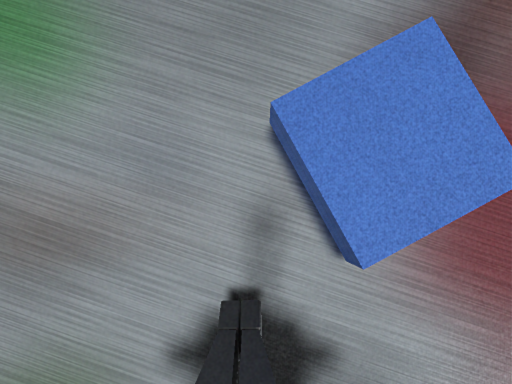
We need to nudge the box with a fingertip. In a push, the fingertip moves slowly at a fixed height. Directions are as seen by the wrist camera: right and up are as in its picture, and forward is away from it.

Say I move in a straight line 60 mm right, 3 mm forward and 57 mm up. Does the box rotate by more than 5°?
Yes
